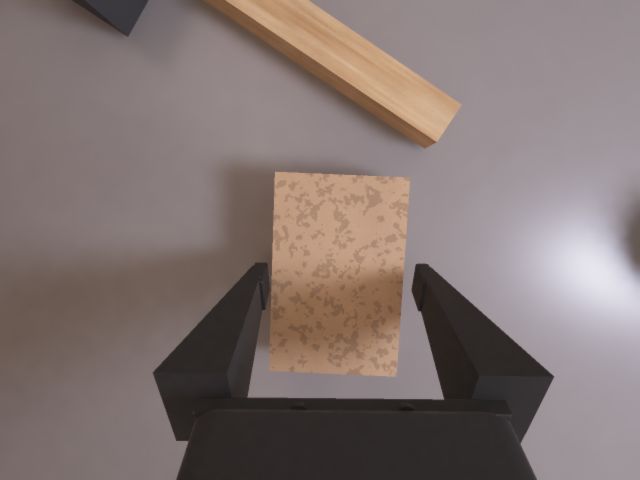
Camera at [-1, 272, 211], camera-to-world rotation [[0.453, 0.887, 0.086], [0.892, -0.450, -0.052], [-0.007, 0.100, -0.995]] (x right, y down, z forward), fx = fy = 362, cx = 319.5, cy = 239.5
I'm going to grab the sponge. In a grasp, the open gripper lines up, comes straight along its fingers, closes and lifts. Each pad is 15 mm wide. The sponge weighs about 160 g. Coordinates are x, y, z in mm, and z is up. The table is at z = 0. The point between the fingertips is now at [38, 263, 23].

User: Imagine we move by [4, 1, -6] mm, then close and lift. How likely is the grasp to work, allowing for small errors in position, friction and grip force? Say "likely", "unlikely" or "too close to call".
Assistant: too close to call
